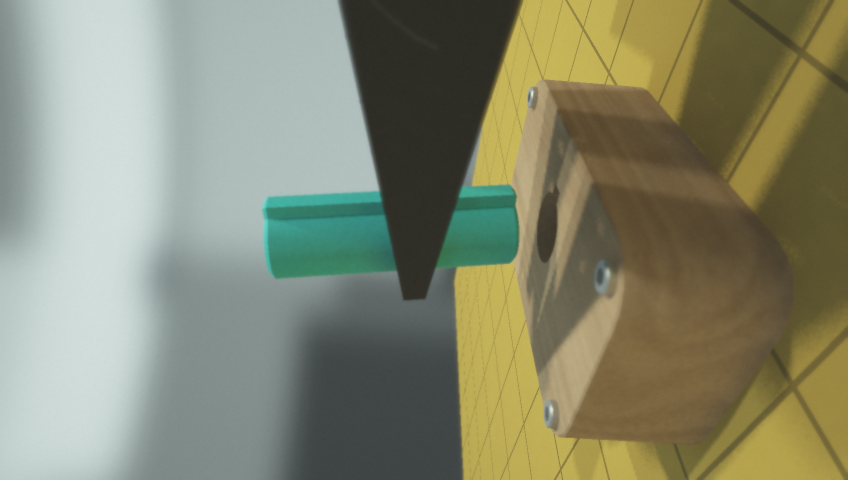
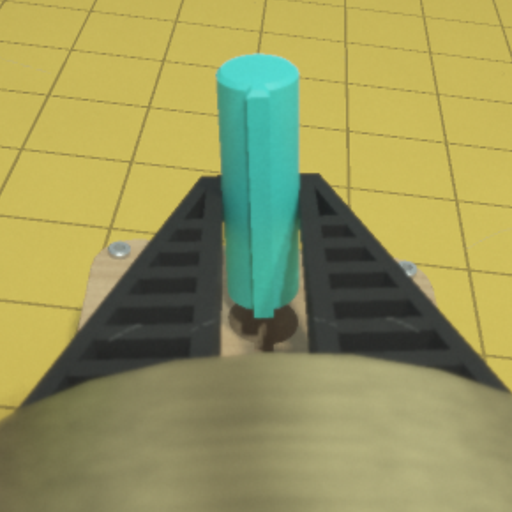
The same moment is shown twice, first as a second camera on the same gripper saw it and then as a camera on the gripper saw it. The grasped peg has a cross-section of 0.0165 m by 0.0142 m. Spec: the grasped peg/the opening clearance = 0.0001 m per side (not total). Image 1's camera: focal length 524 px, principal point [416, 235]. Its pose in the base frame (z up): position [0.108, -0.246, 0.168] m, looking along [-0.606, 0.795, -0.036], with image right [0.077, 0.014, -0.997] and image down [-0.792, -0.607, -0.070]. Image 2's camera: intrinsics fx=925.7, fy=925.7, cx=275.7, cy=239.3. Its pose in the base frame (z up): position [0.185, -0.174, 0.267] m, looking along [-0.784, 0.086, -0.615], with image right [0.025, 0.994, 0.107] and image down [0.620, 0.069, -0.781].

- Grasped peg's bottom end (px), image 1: [510, 228]
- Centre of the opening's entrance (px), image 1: [546, 227]
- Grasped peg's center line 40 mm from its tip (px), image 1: [310, 240]
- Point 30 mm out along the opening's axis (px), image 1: [399, 217]
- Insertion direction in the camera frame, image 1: [1.00, 0.07, 0.04]
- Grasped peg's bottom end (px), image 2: [263, 291]
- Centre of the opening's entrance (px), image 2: [263, 319]
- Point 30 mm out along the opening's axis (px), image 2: [279, 200]
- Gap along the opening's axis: 7.4 mm
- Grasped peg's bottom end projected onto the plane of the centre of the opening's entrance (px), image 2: [259, 318]
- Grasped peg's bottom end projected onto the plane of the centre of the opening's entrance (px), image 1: [546, 231]
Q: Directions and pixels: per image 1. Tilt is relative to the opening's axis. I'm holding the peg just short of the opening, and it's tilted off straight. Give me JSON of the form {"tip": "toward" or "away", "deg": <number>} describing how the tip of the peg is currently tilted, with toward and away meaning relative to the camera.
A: {"tip": "away", "deg": 3}
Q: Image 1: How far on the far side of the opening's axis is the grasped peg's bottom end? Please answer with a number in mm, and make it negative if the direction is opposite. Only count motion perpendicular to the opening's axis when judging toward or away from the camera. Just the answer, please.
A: -0.4
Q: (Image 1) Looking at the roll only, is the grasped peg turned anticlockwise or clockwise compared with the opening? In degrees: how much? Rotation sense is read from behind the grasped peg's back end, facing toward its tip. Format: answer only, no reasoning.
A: 0 deg
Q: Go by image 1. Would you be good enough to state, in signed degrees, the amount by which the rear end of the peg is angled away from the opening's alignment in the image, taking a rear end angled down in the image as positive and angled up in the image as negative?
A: +7°
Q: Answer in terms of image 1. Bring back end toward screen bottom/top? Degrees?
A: Toward screen top, 7°
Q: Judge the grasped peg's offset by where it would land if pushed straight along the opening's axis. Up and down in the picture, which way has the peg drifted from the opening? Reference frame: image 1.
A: Down
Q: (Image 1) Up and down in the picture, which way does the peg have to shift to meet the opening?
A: Up
